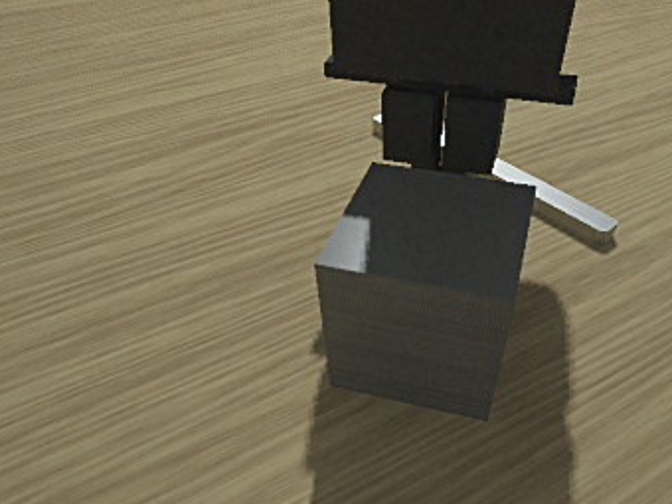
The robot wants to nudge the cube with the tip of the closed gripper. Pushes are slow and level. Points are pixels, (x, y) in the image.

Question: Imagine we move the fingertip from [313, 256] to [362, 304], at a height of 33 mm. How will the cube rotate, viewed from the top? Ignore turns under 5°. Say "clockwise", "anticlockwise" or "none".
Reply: anticlockwise
